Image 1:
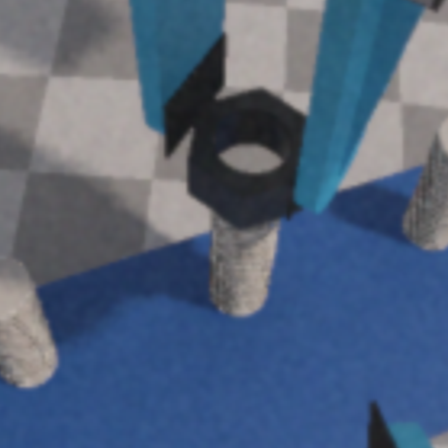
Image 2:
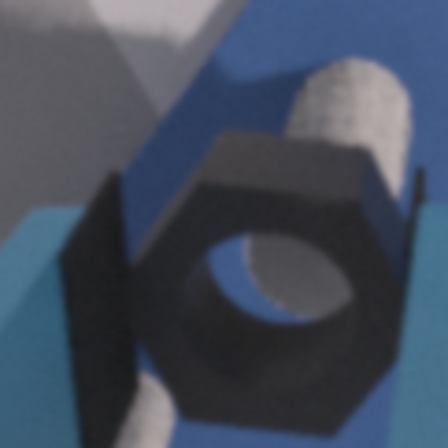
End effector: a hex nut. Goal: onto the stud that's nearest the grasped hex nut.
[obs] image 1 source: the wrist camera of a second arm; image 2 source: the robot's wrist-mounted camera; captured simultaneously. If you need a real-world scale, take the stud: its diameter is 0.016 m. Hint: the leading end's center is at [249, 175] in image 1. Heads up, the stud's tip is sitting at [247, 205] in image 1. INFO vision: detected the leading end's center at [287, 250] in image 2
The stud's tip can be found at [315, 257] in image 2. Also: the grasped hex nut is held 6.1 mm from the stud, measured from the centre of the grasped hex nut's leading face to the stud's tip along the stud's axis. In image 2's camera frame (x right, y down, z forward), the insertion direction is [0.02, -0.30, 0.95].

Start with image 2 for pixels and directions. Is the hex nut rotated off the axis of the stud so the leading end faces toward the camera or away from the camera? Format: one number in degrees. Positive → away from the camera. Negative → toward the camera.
0
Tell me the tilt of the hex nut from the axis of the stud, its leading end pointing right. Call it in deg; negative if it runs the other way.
0
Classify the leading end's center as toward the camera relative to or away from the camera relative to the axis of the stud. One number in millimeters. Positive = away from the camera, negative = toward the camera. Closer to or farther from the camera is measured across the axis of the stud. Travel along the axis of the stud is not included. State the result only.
-3
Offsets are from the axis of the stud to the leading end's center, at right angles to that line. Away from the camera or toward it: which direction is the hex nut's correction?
Away from the camera.
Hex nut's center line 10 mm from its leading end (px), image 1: [251, 149]
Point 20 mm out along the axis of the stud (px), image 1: [252, 155]
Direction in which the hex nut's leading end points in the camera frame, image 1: [0.01, 0.41, 0.91]
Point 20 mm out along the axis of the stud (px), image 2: [290, 350]
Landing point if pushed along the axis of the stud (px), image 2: [295, 225]
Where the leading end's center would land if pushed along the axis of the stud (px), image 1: [247, 189]
